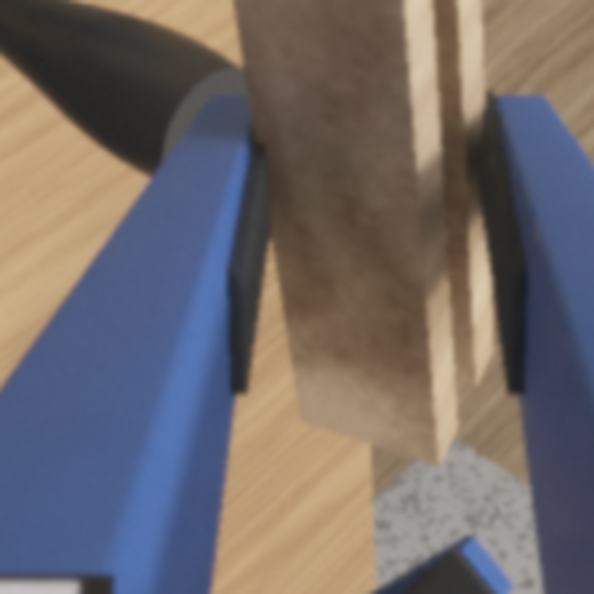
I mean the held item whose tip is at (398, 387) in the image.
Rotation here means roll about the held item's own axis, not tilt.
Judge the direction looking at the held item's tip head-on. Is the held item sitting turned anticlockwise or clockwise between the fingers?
Anticlockwise
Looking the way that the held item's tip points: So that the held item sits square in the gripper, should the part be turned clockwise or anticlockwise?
Anticlockwise
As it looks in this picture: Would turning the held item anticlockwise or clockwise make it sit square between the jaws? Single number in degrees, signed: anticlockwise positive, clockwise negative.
23
